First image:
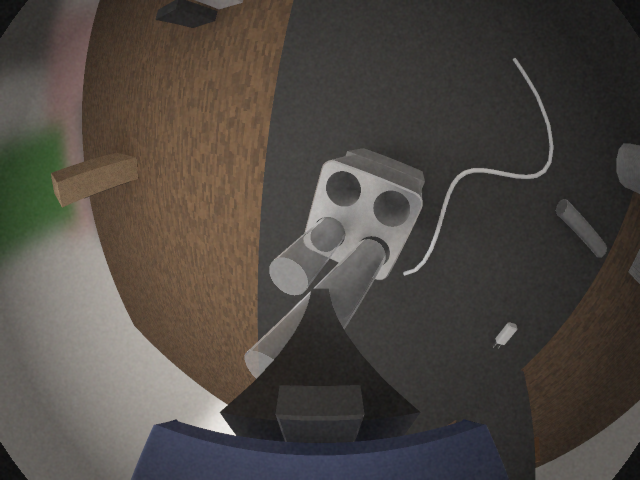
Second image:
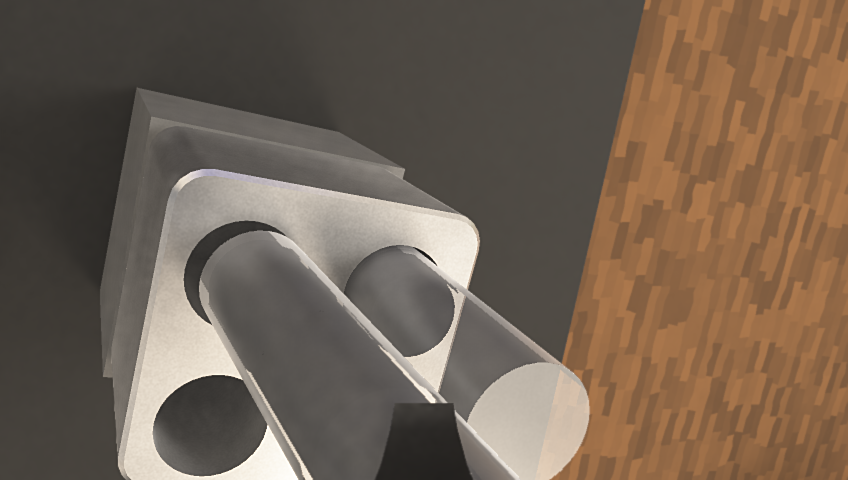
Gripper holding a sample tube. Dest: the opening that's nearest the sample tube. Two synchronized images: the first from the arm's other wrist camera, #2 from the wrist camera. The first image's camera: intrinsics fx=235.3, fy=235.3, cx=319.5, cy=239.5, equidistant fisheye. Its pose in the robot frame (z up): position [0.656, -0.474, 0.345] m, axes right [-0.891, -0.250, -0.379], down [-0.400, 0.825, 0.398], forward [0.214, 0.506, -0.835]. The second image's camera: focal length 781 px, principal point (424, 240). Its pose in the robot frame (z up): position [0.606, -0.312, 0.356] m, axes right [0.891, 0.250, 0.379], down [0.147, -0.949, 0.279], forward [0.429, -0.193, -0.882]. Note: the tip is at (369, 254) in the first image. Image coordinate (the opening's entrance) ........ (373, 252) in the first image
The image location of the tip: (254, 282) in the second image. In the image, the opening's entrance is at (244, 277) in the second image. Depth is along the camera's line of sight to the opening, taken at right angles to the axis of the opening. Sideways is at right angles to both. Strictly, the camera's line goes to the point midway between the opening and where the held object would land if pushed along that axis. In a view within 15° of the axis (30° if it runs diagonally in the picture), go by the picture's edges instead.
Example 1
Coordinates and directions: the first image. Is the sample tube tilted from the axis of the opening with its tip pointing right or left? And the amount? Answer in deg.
6.0 deg right
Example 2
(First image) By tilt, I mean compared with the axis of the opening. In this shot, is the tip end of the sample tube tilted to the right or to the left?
It's tilted to the right.
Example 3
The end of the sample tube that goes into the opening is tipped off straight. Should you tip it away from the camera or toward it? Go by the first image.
toward
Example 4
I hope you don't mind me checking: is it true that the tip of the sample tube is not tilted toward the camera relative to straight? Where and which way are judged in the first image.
Yes
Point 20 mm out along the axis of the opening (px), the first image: (368, 262)
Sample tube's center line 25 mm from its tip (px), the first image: (361, 266)
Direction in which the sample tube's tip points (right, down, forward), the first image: [0.46, -0.32, 0.83]
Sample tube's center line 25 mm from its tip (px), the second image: (285, 322)
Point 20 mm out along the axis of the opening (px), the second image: (259, 303)
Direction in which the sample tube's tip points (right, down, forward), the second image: [-0.46, -0.33, 0.82]
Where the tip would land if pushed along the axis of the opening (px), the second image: (251, 275)
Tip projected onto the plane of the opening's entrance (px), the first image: (371, 251)
